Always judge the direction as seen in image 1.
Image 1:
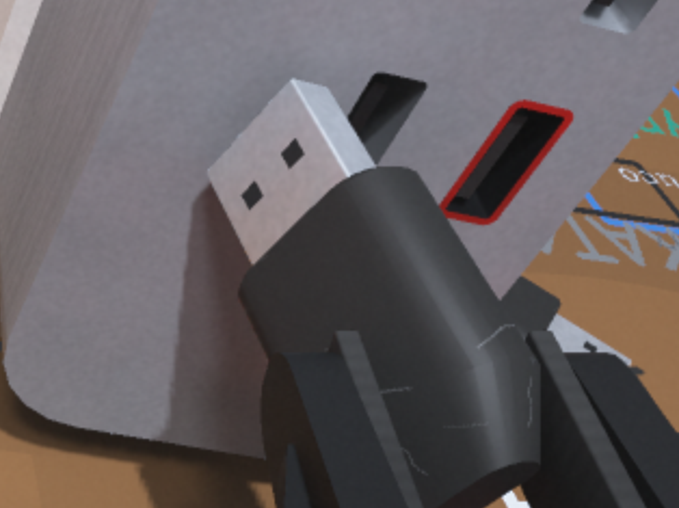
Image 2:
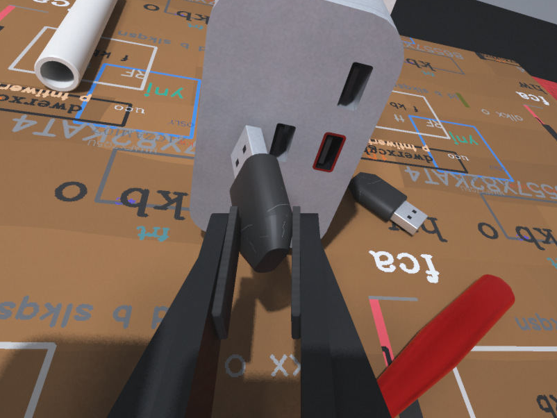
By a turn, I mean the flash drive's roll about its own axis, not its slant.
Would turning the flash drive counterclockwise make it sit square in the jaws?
yes

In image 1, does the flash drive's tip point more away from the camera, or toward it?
away

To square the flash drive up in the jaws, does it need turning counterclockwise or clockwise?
counterclockwise
